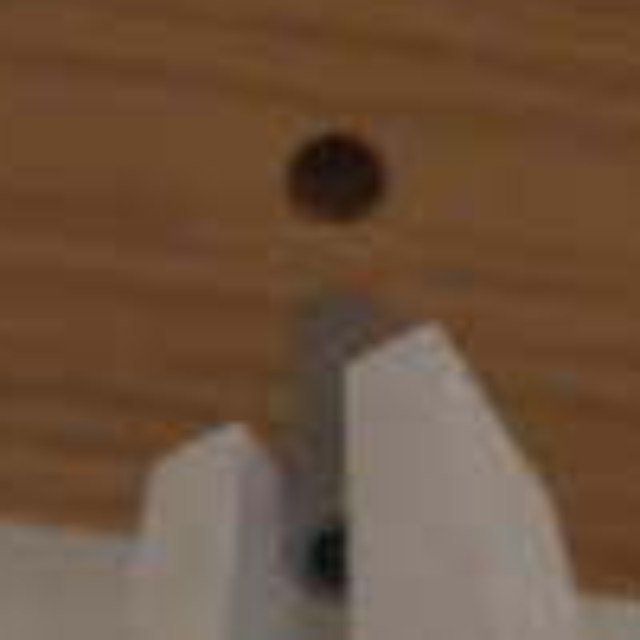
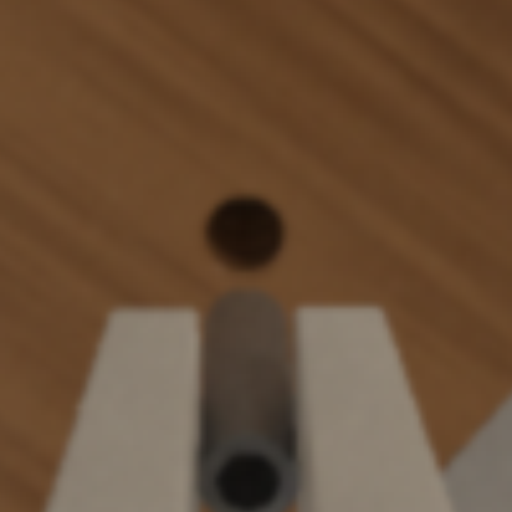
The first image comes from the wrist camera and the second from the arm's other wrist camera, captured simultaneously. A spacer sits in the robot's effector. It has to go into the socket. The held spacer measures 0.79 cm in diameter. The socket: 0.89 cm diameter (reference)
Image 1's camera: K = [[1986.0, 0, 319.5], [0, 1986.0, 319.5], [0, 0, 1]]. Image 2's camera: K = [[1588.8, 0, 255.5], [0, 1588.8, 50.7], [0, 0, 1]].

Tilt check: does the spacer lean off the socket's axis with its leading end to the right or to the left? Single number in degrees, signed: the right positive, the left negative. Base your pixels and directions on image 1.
0
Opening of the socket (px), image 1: [336, 184]
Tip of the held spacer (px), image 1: [340, 330]
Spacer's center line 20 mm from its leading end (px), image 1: [342, 471]
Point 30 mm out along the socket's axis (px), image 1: [339, 349]
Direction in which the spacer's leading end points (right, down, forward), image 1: [0.00, -0.48, 0.88]
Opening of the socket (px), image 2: [244, 236]
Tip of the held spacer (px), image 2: [246, 327]
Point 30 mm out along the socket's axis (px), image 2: [245, 346]
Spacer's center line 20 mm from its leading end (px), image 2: [247, 422]
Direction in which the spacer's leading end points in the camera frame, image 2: [-0.01, -0.23, 0.97]
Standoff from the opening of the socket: 26.4 mm
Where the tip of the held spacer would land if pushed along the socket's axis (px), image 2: [245, 233]
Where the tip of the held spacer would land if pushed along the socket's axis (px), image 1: [338, 188]
